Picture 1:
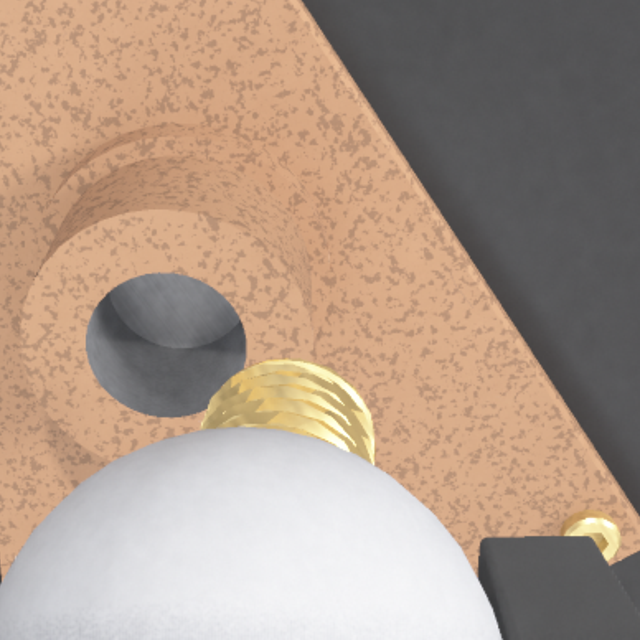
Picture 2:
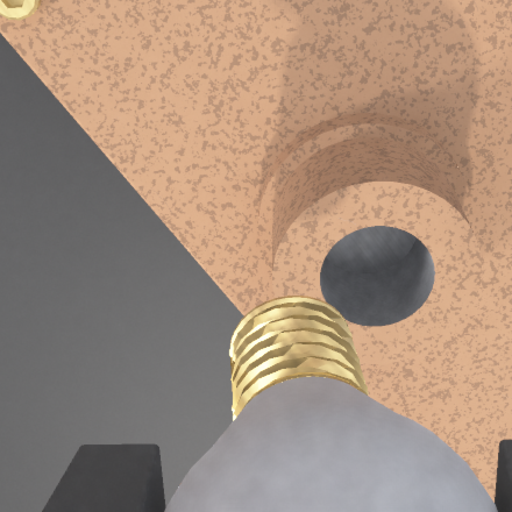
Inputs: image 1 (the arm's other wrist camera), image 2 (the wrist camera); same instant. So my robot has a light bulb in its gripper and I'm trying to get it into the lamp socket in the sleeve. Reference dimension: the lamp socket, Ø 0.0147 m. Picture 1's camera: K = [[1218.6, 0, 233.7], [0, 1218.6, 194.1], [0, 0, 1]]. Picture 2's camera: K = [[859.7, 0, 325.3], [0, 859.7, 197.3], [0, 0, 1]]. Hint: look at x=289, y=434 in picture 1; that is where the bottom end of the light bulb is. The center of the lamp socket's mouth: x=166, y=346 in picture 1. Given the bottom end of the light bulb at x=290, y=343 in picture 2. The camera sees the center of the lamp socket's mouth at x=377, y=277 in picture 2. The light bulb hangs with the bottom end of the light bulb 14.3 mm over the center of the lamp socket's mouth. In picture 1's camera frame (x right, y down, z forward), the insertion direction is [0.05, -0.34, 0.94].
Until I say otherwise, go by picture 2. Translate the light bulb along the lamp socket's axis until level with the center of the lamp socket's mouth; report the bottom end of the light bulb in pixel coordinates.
x=288, y=278

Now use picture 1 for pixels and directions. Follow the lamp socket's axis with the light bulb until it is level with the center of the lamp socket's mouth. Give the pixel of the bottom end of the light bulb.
x=290, y=351

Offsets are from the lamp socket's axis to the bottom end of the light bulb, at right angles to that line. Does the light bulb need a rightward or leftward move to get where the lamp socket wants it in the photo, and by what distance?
Leftward, 11 mm

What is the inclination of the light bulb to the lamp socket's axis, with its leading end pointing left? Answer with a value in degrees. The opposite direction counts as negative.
-5

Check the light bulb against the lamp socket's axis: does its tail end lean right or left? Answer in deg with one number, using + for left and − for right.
5

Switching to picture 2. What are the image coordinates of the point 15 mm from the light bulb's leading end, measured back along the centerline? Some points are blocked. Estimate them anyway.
x=306, y=440

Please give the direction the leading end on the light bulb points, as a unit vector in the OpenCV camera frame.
[-0.14, -0.48, 0.87]

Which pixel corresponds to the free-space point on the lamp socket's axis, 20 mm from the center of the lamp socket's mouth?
x=398, y=372

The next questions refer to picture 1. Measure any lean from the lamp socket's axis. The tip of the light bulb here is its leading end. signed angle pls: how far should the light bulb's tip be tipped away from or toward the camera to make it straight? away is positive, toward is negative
-3°

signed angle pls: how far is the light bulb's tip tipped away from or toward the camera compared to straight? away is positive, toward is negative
+3°

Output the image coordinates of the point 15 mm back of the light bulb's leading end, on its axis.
x=270, y=536

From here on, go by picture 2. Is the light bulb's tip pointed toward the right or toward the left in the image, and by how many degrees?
Toward the left, 4°

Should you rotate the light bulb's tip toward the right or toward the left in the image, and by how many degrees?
Toward the right, 4°
